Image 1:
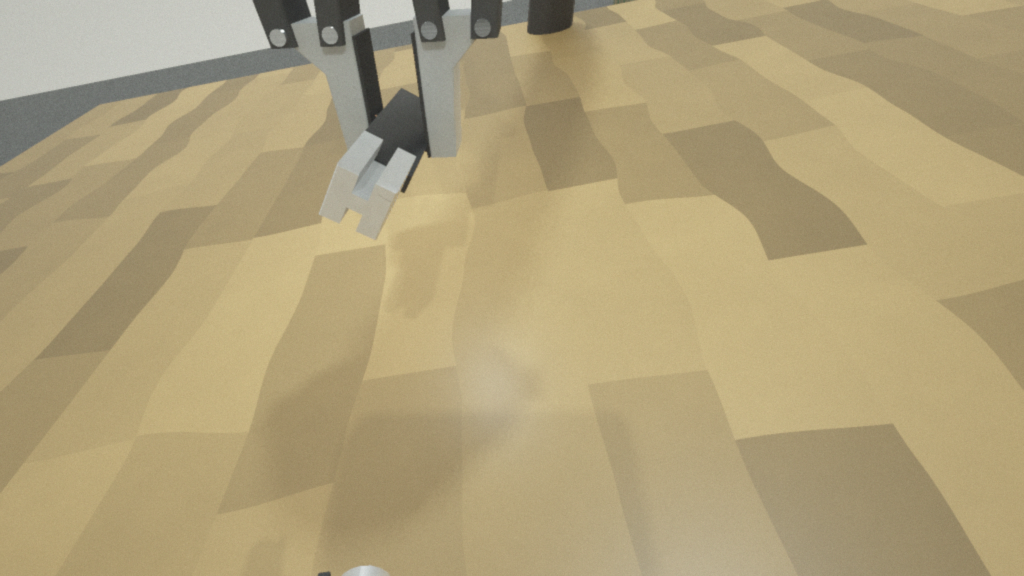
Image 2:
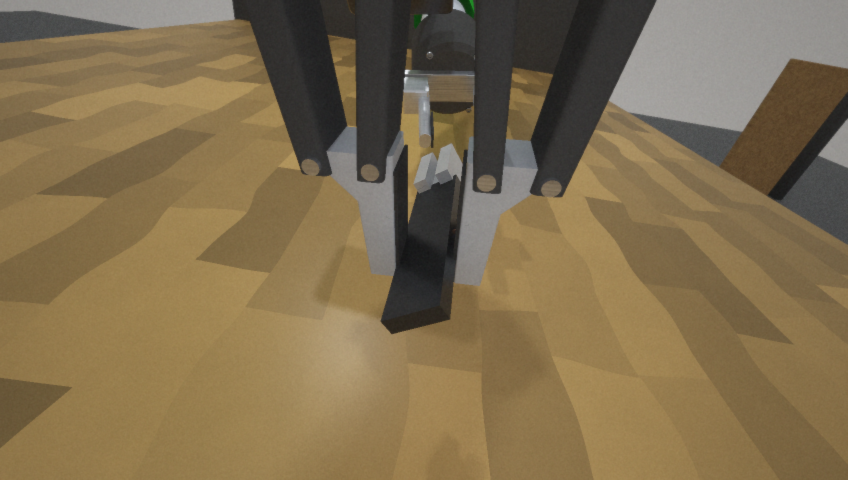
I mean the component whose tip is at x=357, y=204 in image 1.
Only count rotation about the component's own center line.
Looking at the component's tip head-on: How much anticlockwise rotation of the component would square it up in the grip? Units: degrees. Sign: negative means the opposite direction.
31
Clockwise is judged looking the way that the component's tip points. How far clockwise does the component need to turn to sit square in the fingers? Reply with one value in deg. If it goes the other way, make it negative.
31
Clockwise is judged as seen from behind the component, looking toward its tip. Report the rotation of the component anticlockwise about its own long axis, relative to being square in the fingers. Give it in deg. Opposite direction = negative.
31
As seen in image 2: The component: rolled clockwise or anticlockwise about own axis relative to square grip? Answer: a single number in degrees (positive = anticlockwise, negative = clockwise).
31
